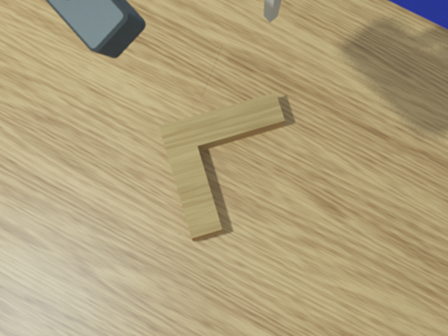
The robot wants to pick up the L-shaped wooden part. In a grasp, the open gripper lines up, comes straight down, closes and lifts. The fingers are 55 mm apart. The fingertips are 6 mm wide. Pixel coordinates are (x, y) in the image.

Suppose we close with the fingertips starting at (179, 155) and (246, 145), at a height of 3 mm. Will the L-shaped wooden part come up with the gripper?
No.
